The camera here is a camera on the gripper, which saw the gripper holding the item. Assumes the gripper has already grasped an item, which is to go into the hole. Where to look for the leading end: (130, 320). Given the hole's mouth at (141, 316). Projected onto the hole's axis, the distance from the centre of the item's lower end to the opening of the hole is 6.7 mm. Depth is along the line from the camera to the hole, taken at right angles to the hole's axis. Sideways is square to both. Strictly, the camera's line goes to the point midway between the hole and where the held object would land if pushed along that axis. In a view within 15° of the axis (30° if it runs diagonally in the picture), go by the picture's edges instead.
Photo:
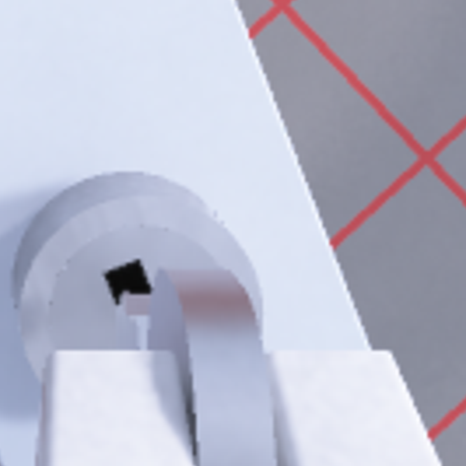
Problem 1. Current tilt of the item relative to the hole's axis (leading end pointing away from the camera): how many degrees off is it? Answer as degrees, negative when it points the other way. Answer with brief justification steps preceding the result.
If it were straight, the item would be seen about 19° from end-on
It's seen about 14° from end-on
Its tail end leans 19 - 14 = 5° toward the camera, so its leading end points away from the camera
Answer: 5
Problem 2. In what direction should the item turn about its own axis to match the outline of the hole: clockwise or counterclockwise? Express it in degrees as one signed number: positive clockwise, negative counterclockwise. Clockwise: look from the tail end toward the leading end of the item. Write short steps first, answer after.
Across its leading end, its midline runs from (115, 320) to (146, 320)
Matched to the hole, that would run from (116, 325) to (145, 314)
So it's rolled about 22° clockwise
Answer: -22
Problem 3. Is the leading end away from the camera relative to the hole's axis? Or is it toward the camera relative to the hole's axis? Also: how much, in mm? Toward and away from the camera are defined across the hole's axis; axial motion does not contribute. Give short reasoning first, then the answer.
Leading end at (130, 320), hole at (141, 316)
Gap along the axis ≈ 6.7 mm
Pushed straight in, it lands at (117, 291)
Its miss has a component of 32.0 px toward the camera
Scale that way ≈ 13.86 px/mm
Offset = 32.0 / 13.86 = 2.3 mm
Answer: Toward, 2.3 mm
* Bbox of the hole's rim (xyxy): [102, 258, 180, 373]
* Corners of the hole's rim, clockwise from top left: (102, 272), (139, 258), (180, 359), (143, 373)
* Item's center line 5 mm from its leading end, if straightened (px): (141, 344)
